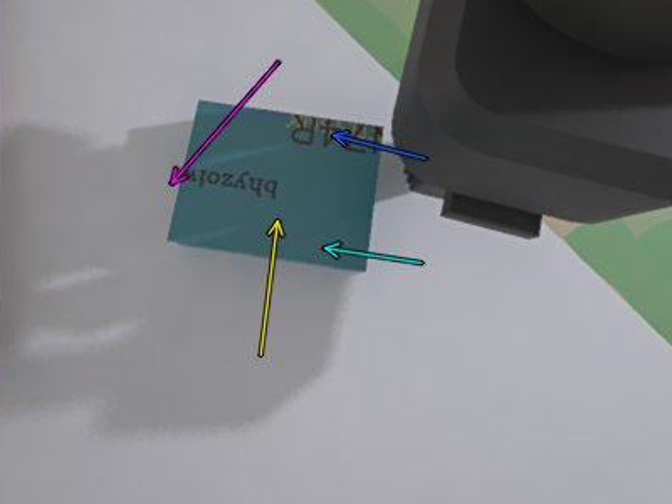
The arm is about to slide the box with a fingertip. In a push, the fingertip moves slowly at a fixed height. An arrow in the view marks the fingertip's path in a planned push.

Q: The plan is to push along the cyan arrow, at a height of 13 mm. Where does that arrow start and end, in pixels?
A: From [422, 263] to [325, 248]

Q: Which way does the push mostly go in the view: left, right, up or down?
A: left

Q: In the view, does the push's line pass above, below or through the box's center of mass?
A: Below it

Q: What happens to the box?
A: It slides, and turns clockwise by about 15° (seen from above).
